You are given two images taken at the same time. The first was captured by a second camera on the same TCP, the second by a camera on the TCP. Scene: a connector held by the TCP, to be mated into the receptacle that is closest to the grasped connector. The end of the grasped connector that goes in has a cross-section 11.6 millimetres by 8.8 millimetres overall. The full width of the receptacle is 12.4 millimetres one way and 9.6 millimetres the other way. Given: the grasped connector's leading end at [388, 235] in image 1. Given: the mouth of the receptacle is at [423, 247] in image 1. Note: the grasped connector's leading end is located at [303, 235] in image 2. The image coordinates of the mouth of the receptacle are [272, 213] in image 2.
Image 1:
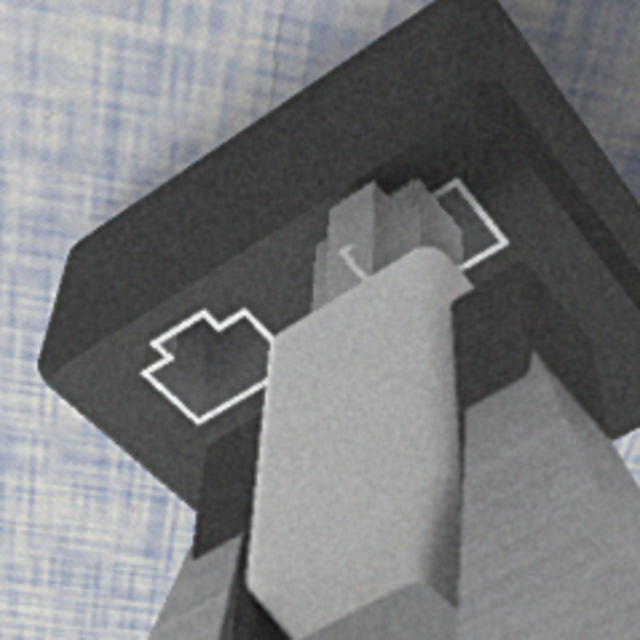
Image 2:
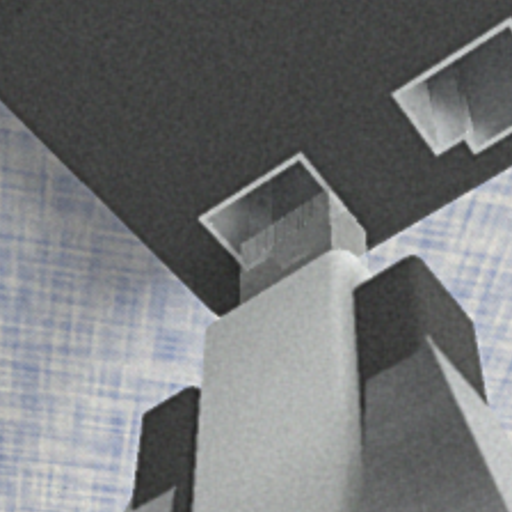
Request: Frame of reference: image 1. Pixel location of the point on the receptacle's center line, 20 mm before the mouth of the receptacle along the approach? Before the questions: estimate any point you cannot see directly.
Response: [427, 384]
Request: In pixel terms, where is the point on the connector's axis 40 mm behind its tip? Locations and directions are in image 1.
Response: [388, 553]
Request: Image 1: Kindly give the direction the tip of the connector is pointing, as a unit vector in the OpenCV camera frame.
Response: [-0.03, -0.69, 0.72]
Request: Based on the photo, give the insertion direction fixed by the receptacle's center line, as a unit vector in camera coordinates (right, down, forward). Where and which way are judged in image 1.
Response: [-0.03, -0.69, 0.72]
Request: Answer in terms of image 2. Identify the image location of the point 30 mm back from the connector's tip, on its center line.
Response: [308, 431]
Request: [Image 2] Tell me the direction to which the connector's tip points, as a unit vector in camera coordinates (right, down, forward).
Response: [-0.04, -0.71, 0.71]
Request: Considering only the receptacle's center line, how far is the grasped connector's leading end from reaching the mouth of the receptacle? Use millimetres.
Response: 1 mm
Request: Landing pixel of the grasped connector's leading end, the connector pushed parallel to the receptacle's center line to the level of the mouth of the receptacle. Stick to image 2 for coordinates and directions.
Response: [302, 229]
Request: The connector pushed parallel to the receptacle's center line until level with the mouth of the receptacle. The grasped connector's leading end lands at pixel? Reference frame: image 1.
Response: [388, 228]
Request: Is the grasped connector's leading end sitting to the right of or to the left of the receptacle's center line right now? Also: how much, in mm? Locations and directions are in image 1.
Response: left, 3 mm
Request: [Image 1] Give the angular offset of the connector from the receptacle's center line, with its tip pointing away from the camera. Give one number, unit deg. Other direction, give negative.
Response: 0.0
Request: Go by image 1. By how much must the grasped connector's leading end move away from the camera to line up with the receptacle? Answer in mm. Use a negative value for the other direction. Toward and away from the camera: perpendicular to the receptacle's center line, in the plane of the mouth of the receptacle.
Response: 2
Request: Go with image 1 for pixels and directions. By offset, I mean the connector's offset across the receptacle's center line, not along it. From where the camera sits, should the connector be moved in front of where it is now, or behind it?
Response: behind
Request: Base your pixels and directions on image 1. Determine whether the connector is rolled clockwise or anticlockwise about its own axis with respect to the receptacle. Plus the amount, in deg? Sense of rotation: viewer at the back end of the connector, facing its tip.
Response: anticlockwise, 0.9 deg
